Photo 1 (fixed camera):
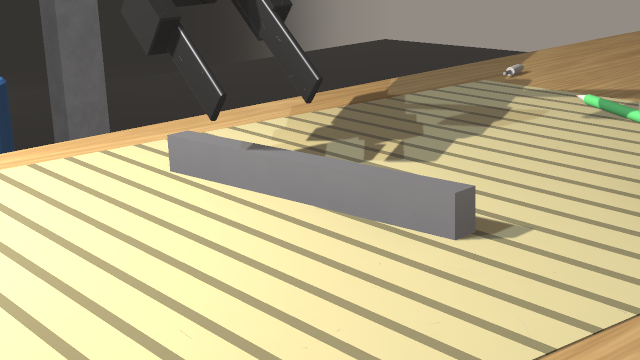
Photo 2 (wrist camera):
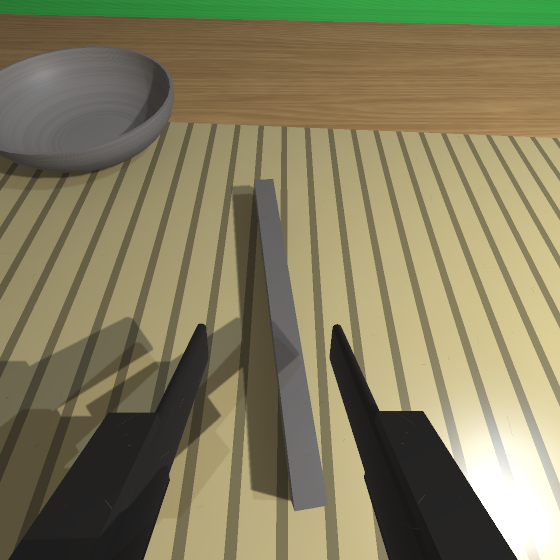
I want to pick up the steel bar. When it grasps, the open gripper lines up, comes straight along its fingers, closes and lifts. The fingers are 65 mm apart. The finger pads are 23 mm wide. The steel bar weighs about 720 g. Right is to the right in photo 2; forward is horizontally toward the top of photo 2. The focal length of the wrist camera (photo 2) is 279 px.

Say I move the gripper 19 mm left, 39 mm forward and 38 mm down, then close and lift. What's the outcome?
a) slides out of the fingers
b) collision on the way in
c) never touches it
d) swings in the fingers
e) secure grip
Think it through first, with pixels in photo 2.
Open fingertips: [198, 303] and [289, 303]
Their height above the table: 13 mm
Way in: a finger hits the steel bar at [296, 341].
Answer: b

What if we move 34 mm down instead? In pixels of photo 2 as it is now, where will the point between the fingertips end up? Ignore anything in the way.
[269, 356]

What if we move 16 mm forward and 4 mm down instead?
[270, 316]

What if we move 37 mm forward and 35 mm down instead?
[270, 304]
